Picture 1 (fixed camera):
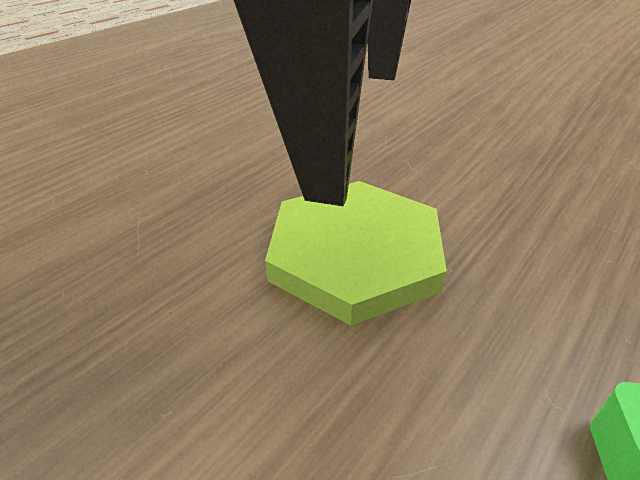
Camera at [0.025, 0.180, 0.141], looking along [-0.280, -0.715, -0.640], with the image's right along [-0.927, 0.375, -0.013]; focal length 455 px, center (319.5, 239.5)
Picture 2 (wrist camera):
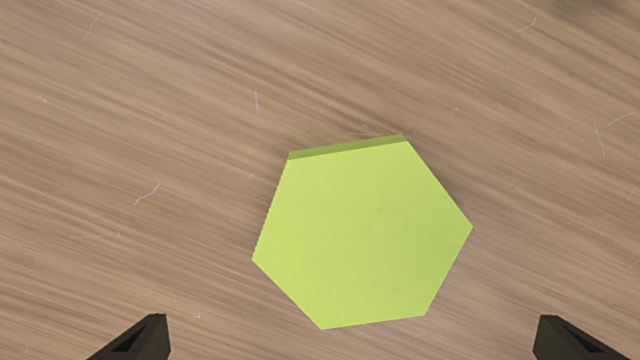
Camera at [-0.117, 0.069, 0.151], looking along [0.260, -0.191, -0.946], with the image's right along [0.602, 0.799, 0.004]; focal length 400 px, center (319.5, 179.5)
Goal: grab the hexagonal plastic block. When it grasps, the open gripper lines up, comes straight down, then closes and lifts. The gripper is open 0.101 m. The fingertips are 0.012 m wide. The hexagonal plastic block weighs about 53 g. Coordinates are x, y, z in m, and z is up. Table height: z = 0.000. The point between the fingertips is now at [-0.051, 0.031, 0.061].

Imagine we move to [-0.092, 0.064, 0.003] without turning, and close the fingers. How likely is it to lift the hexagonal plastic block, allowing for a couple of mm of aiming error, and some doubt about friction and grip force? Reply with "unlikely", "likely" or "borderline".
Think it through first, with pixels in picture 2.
Open fingertips: [211, 108] and [485, 110]
Their height above the table: 0.003 m
Way in: clear.
Between the pads: nothing. They close 0.003 m to the side of it.
Answer: unlikely
